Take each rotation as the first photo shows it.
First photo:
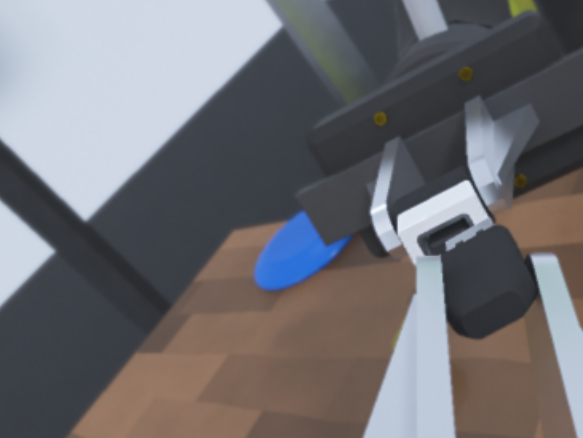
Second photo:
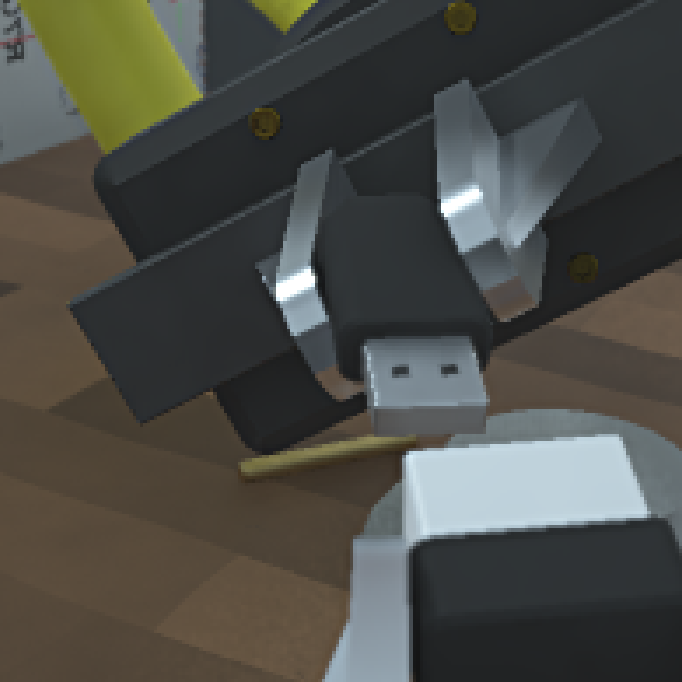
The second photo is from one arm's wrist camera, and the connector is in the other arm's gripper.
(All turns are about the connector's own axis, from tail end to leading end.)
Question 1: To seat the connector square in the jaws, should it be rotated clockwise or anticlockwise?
Clockwise
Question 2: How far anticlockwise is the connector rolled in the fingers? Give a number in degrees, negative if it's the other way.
30.1
